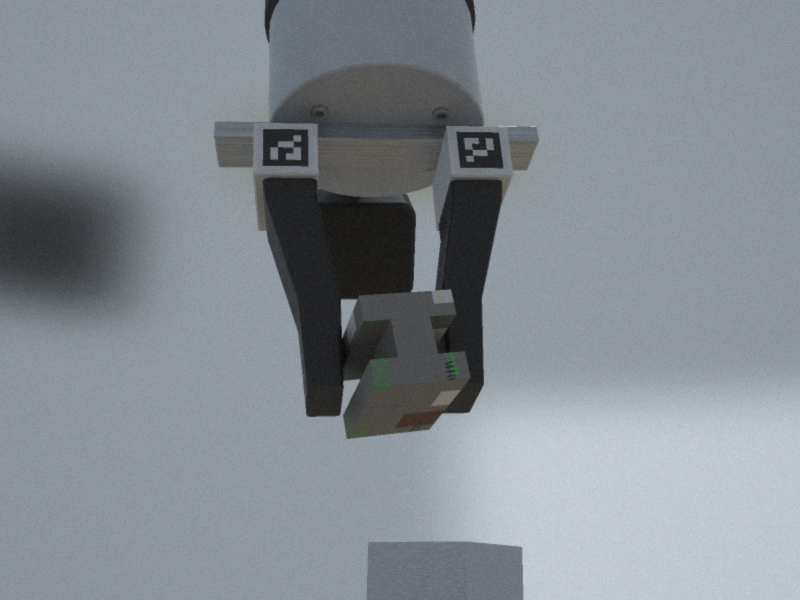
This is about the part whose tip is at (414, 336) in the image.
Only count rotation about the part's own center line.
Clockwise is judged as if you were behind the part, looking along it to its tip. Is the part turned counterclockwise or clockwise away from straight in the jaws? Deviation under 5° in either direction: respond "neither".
clockwise

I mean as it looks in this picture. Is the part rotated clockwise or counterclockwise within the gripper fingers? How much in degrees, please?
7.0° counterclockwise
